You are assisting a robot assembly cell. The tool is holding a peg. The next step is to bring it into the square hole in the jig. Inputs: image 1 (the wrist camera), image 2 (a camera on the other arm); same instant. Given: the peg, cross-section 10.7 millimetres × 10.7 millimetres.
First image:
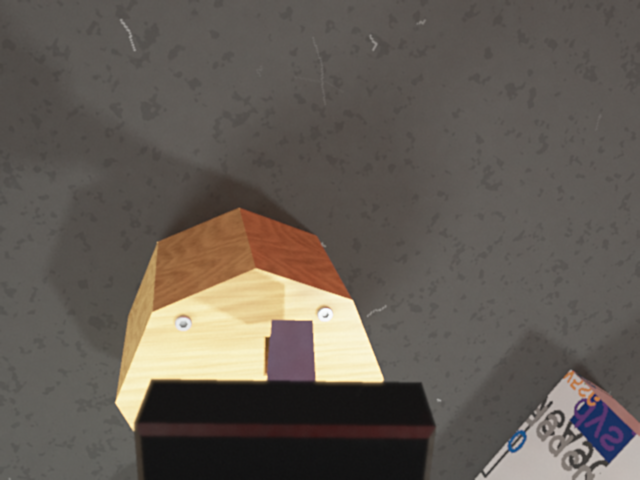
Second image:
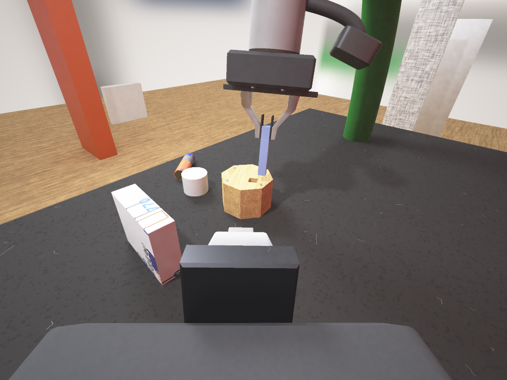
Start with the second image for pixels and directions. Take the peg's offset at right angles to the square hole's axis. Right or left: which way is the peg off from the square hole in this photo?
It's off to the right.
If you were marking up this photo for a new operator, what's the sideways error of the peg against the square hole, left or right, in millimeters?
Right, 11.9 mm
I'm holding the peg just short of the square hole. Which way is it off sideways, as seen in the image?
Right.
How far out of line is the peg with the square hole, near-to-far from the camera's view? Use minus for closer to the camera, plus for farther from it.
-1.5 mm
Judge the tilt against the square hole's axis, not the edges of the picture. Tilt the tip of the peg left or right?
Right
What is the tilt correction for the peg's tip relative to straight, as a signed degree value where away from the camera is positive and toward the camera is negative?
+10°
